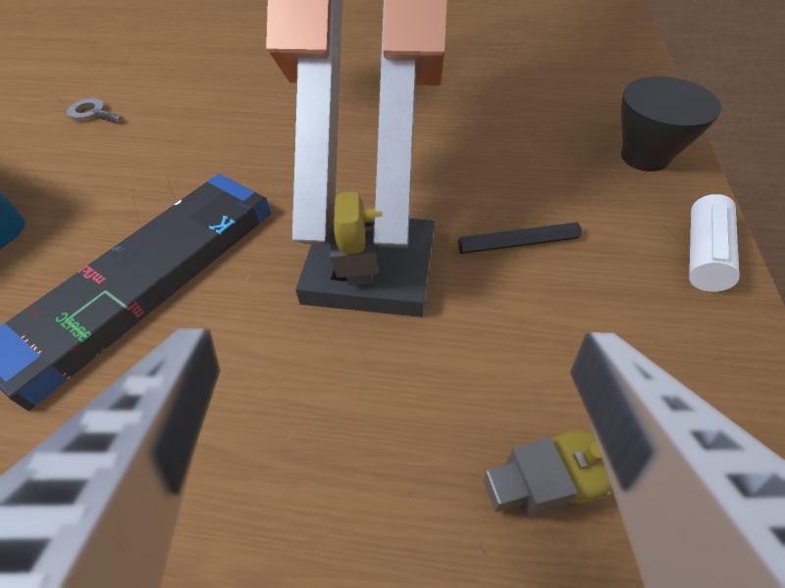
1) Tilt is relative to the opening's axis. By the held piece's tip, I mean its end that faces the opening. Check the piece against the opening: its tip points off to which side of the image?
Right
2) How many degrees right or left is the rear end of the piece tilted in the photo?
2.9° left.
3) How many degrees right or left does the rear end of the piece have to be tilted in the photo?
2.9° right.
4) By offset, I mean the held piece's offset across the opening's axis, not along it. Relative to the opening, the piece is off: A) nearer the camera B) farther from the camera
A
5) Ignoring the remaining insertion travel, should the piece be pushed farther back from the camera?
Yes.
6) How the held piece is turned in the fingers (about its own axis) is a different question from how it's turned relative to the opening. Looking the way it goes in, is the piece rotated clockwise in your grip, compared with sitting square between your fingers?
No
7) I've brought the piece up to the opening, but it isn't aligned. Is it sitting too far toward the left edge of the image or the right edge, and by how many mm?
The right edge, 6.3 mm
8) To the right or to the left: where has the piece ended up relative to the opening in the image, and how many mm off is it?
To the right, 6.3 mm
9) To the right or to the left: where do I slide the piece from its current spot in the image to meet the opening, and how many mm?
To the left, 6.3 mm
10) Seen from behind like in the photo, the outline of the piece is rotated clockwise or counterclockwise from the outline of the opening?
counterclockwise
